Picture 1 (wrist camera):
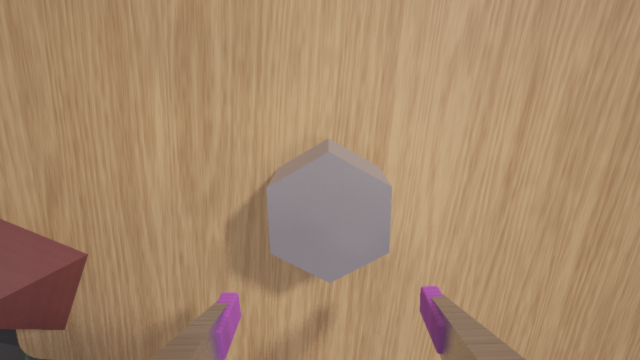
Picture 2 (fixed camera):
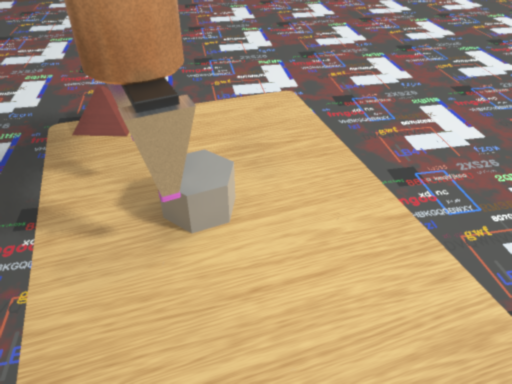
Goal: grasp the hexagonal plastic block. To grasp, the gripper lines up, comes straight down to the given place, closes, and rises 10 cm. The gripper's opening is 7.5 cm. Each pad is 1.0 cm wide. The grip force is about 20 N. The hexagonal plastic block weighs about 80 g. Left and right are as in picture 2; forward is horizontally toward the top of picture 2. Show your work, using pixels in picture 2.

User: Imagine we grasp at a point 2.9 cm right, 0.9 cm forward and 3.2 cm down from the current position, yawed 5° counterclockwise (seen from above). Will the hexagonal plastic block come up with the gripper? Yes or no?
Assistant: Open fingertips: [181, 167] and [222, 218]
Their height above the table: 1.9 cm
Way in: clear.
The fingers overlap it by 1.8 cm from their tips.
Width at the pads: 5.3 cm
Once gripped, the pads press on it about 5° from head-on.
Weight: about 80 g
Center of mass: [198, 189], 0.1 cm horizontally from the middle of where it's gripped
The pads can hold that.
Answer: Yes
